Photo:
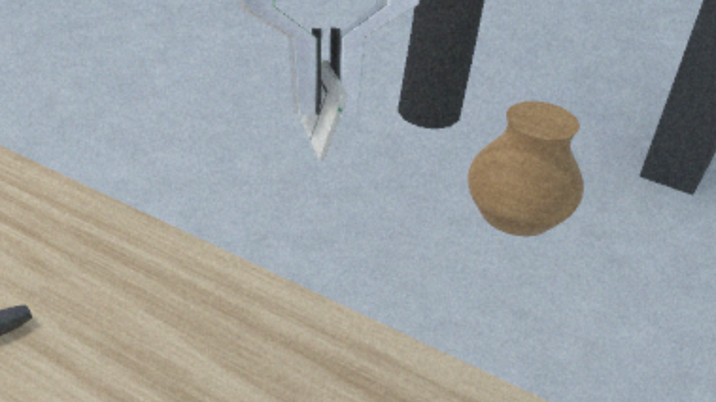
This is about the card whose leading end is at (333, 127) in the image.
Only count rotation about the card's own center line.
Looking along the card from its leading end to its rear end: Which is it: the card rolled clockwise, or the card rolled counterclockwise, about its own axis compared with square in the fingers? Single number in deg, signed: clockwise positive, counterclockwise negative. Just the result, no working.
14
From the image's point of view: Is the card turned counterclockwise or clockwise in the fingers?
Clockwise
